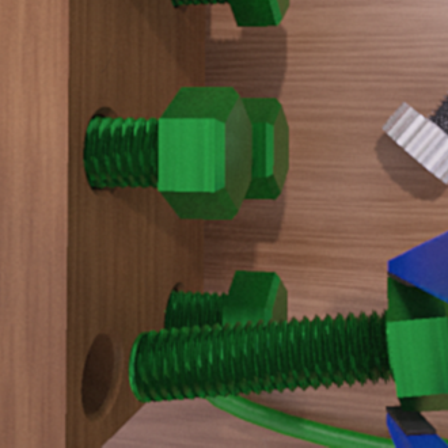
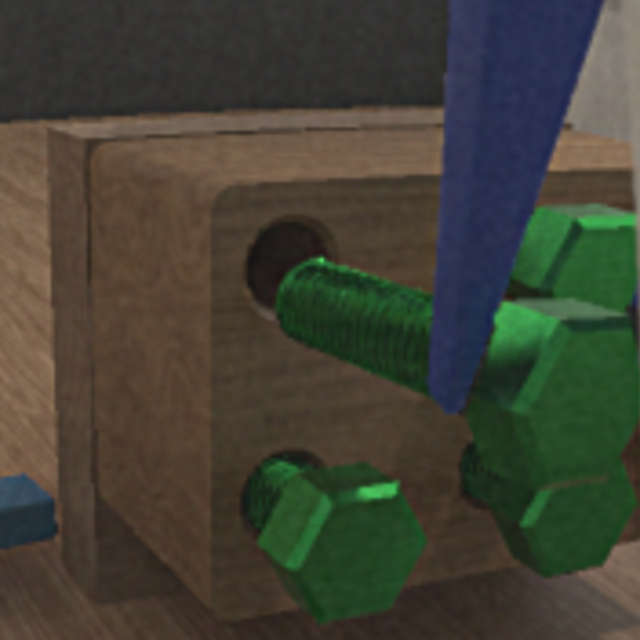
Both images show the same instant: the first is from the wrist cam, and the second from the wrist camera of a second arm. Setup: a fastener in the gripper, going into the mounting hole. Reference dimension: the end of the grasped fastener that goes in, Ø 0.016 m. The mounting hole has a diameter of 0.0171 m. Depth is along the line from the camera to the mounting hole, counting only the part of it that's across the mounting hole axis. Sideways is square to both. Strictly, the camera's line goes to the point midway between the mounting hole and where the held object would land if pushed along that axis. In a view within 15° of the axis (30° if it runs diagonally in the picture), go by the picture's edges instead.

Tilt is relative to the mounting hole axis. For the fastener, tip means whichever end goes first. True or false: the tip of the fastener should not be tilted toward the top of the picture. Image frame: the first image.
False

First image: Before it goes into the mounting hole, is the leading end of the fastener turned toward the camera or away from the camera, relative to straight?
away

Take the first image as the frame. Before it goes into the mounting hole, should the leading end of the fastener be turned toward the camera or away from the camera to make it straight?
toward

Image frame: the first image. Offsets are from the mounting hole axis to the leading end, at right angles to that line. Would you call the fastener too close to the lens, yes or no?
No

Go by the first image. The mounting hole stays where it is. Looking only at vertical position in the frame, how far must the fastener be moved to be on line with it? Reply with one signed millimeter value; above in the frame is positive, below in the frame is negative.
-2 mm
